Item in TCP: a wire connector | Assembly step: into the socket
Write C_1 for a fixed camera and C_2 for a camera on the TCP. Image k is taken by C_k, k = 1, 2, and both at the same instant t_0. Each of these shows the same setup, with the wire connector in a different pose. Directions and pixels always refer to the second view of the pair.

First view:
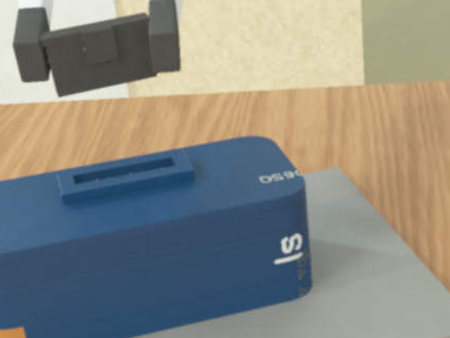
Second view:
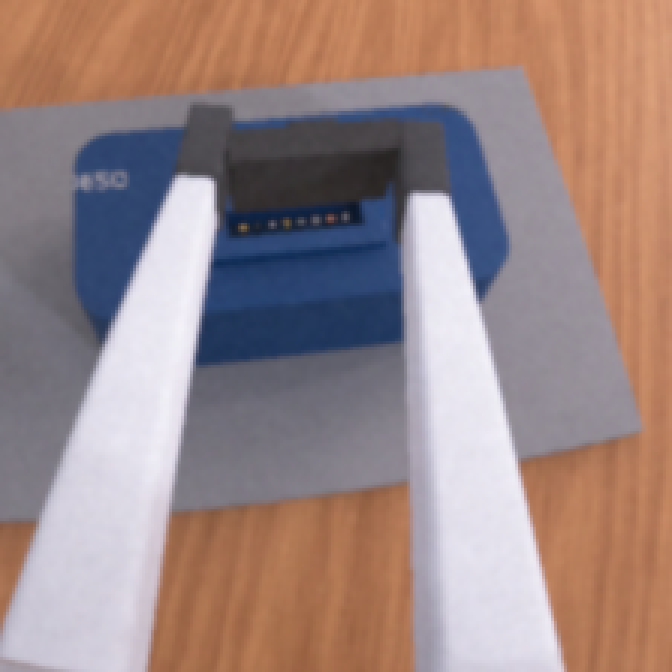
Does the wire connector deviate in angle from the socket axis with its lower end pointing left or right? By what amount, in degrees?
left, 2 deg

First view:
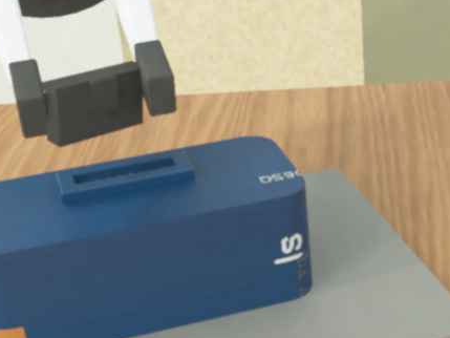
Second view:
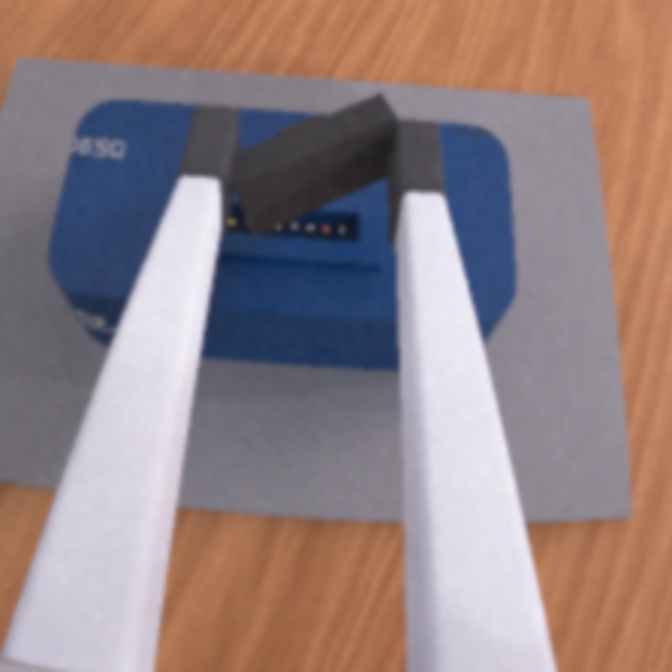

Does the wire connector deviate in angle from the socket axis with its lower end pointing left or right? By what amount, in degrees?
right, 8 deg

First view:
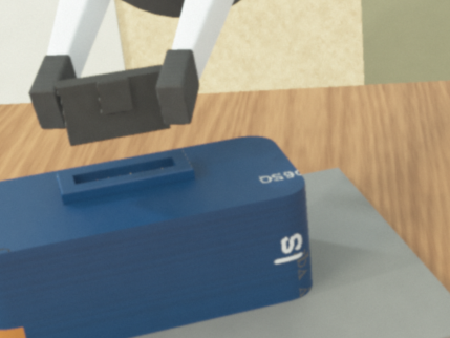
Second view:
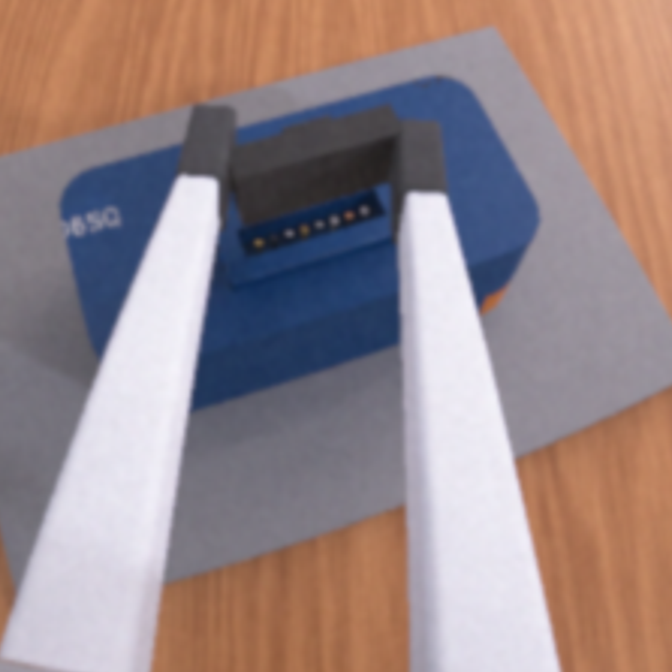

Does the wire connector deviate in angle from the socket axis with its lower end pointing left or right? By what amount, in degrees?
0 deg
